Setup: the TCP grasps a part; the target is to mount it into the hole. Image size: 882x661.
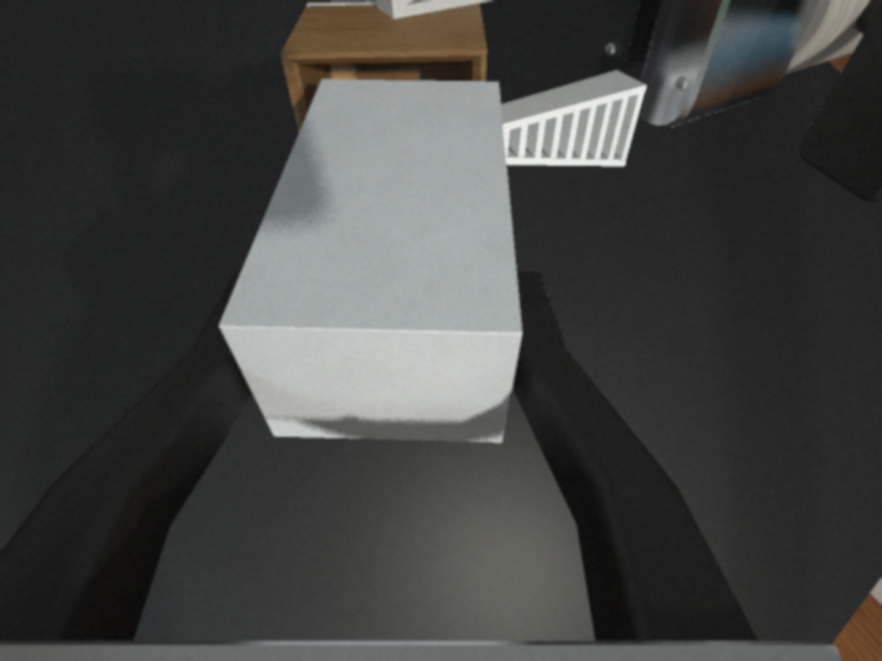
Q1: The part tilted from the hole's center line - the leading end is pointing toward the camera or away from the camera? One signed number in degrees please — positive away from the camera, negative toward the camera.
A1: -2
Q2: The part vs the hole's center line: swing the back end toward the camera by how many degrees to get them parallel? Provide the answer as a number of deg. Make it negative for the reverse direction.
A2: 2
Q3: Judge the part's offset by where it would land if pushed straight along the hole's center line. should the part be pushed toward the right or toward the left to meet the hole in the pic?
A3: toward the left
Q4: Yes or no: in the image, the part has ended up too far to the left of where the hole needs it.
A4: No
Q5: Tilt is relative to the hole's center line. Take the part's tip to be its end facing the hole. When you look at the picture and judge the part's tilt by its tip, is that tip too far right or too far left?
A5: The tip is too far right.
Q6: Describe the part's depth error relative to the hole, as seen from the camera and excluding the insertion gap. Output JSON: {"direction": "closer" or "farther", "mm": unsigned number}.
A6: {"direction": "closer", "mm": 1.2}
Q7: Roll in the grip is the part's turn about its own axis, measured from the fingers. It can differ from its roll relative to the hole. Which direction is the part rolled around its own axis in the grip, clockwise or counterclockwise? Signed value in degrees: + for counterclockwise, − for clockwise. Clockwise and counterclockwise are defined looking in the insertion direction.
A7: 0
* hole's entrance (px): (390, 128)
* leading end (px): (412, 140)
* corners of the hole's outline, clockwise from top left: (296, 67), (473, 63), (470, 180), (321, 183)
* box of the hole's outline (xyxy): [296, 63, 473, 183]
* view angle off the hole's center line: 27°
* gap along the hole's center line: 7.3 mm
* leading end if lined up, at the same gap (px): (388, 141)
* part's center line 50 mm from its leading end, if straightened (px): (403, 257)
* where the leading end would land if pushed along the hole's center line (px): (413, 128)
